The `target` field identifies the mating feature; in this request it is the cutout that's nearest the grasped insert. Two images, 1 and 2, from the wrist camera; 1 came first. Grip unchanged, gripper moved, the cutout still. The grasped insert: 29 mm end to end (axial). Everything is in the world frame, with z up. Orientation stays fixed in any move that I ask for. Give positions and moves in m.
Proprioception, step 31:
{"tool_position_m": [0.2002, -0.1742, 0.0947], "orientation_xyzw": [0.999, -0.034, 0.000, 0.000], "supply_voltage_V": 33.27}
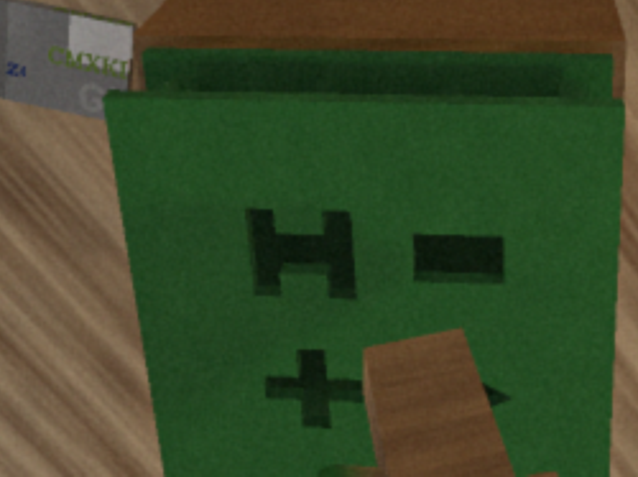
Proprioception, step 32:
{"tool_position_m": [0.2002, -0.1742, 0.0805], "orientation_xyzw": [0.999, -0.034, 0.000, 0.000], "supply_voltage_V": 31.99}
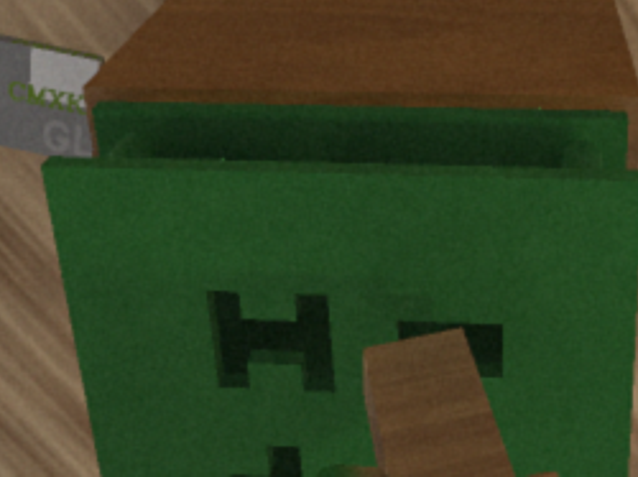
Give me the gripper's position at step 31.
[0.2002, -0.1742, 0.0947]
